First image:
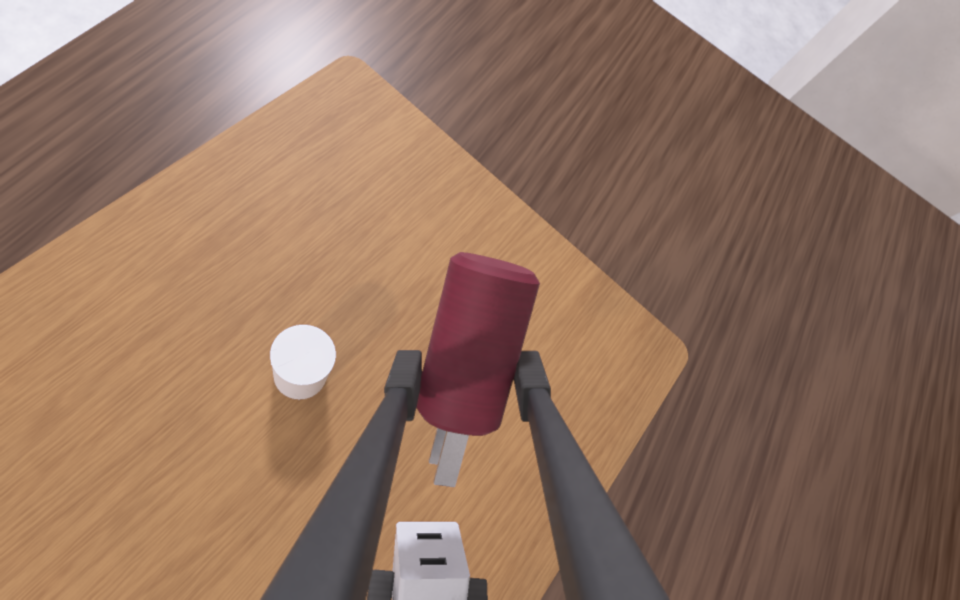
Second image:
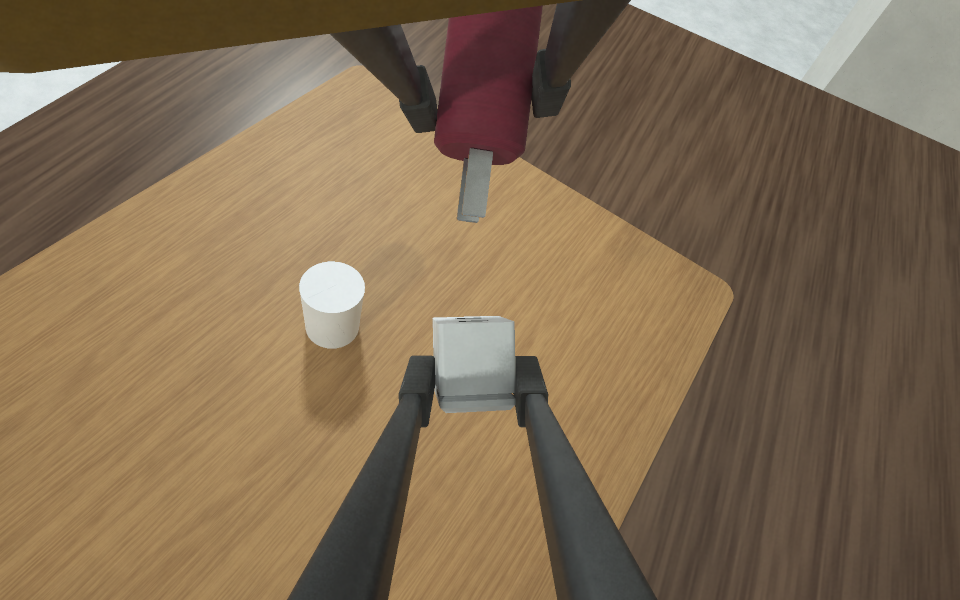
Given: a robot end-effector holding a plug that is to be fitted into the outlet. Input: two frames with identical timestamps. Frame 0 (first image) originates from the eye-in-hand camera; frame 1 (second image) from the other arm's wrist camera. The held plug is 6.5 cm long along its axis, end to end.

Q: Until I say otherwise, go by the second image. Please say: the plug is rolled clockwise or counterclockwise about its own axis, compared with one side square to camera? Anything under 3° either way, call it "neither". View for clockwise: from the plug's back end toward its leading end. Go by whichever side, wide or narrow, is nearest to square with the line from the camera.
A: counterclockwise

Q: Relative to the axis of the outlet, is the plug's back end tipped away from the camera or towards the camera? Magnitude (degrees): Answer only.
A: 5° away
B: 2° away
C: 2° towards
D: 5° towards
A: B

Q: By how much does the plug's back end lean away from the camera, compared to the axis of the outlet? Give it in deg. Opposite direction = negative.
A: 2

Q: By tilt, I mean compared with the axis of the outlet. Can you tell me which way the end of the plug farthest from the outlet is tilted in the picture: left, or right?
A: Right

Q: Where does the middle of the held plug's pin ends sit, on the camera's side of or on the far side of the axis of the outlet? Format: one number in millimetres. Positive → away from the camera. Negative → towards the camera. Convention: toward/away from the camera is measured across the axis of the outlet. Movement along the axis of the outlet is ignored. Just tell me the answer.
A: -4.6

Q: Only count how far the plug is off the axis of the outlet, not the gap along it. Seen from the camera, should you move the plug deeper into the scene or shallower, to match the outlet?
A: Deeper

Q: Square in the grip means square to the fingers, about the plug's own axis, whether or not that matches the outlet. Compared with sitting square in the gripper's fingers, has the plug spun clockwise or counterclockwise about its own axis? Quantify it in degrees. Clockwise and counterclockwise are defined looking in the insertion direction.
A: counterclockwise, 10°
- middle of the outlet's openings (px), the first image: (431, 548)
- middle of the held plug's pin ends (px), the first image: (441, 474)
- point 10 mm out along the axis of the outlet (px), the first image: (434, 520)
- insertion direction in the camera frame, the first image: [-0.11, 0.97, 0.23]
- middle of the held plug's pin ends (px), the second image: (470, 219)
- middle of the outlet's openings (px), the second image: (470, 319)
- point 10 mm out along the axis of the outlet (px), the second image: (470, 284)
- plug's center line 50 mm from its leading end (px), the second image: (492, 40)
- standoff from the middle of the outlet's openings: 28.3 mm
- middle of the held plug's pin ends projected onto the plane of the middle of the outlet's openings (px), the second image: (472, 320)
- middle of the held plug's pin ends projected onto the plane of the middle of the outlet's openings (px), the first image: (432, 557)

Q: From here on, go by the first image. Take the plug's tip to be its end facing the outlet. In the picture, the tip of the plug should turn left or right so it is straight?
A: right

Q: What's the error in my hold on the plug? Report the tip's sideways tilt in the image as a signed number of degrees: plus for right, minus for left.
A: -8°

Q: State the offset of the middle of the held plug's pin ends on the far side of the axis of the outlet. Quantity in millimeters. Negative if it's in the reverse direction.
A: -4.6

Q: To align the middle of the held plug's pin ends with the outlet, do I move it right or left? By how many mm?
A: left, 0.6 mm

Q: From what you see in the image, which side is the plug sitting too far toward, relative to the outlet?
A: The right
